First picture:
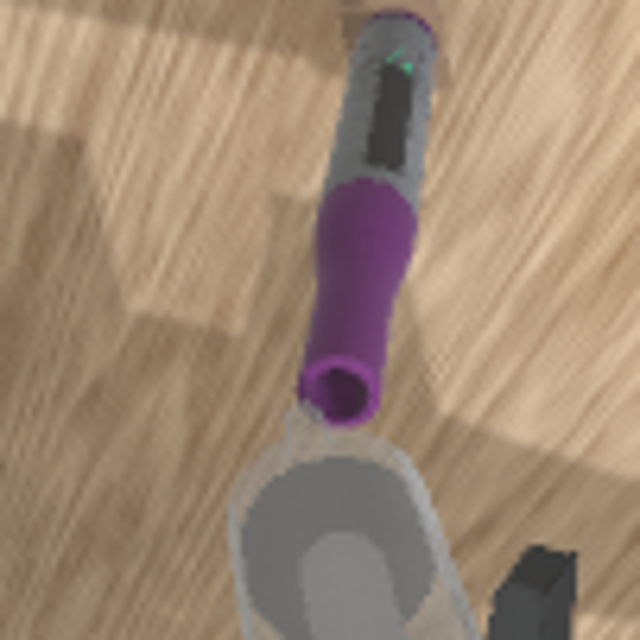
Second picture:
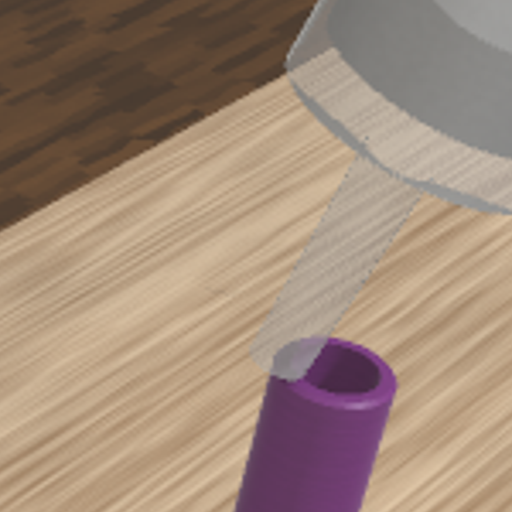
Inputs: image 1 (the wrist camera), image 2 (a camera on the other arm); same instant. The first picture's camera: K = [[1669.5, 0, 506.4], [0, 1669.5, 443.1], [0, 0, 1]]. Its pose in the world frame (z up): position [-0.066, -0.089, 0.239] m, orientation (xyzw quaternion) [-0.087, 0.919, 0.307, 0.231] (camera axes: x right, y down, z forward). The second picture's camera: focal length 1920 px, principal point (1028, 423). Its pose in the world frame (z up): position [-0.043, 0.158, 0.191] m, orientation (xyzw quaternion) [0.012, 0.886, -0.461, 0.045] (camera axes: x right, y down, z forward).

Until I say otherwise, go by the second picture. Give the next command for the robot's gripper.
Tilt the grasped workpiece's back end 13 deg to the left and 4 deg nearer to the camera, pivoting on its tip. Move the grasped workpiece 4.7 mm to the right and 2.1 mm further from the camera. Then slide it straight in.
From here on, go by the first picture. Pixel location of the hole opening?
(338, 395)
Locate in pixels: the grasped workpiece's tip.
(302, 418)
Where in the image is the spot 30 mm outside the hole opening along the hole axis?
(313, 547)
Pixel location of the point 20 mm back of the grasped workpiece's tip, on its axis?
(323, 499)
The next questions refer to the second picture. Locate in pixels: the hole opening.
(337, 368)
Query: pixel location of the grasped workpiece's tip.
(276, 361)
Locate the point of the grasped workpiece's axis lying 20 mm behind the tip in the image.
(393, 169)
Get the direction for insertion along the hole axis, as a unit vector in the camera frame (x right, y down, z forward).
[-0.39, 0.79, 0.47]
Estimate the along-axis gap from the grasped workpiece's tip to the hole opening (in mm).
0.7
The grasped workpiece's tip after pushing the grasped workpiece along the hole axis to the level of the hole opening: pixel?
(275, 368)
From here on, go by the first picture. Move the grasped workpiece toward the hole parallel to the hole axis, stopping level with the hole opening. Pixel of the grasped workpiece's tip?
(303, 415)
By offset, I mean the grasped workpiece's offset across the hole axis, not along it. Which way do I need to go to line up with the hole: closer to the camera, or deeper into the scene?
Closer to the camera.
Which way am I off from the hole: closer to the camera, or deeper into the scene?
Deeper into the scene.
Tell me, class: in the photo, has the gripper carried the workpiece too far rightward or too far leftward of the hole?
It has carried it too far leftward.
